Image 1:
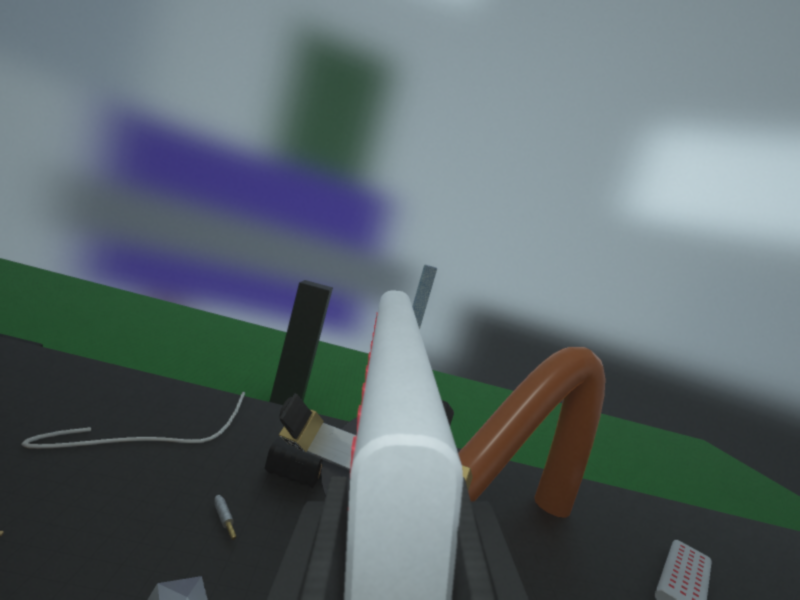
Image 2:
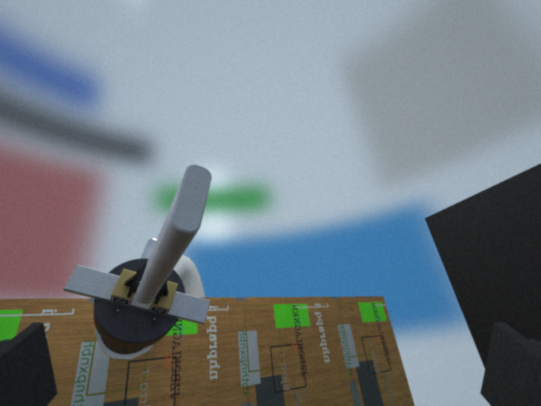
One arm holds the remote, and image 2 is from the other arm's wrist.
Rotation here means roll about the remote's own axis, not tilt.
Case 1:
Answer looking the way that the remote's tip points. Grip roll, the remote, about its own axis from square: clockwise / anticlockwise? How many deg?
4° clockwise

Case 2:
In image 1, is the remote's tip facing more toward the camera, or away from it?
away

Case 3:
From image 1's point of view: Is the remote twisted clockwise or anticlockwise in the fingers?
clockwise

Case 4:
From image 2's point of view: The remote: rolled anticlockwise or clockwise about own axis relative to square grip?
anticlockwise
